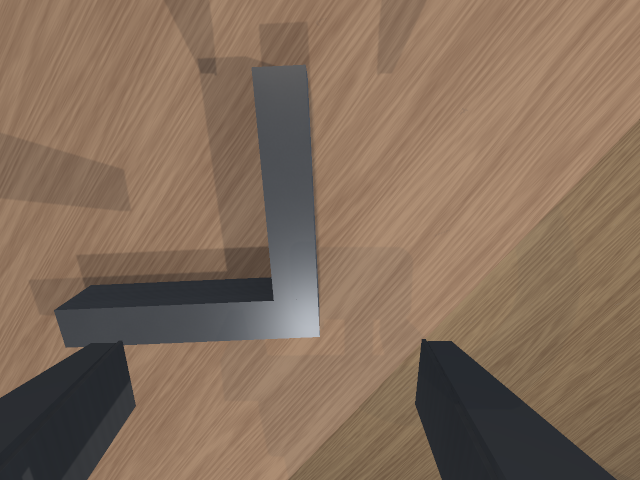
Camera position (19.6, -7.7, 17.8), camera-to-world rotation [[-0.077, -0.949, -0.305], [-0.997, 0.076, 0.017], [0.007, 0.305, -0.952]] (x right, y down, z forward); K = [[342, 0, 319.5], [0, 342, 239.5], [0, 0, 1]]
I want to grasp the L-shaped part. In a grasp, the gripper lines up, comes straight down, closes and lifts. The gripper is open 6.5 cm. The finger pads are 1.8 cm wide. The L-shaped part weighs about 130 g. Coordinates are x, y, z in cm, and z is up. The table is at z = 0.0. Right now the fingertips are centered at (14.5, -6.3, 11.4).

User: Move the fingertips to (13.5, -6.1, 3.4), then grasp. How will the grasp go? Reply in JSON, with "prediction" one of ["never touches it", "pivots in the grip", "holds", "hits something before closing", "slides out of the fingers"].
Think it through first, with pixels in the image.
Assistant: Open fingertips: (222, 273) and (364, 272)
Their height above the table: 3.4 cm
Way in: clear.
Between the pads: nothing. They close 0.5 cm short of it.
Answer: {"prediction": "never touches it"}
